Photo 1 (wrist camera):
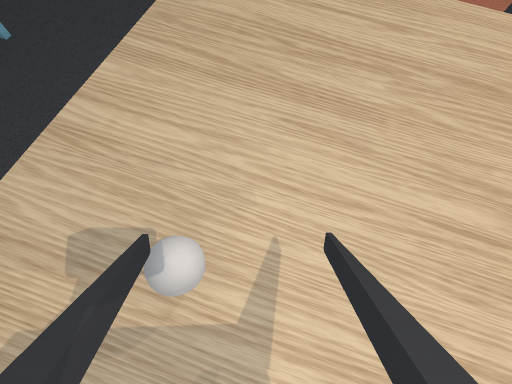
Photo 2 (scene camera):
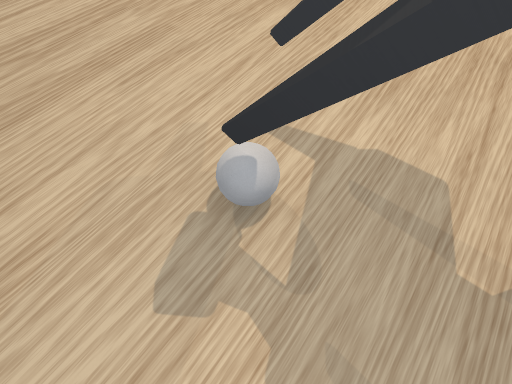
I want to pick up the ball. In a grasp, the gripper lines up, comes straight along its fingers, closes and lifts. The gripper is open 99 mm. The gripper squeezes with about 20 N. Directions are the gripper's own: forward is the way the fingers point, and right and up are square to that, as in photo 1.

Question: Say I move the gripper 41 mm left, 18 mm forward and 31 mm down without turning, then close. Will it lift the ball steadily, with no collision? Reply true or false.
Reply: true

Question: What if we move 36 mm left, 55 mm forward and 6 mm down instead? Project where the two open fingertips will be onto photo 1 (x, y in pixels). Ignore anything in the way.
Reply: (126, 210) and (256, 209)

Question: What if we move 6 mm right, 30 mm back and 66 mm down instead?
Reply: (158, 377) and (337, 369)

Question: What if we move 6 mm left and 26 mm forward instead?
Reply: (152, 220) and (302, 219)
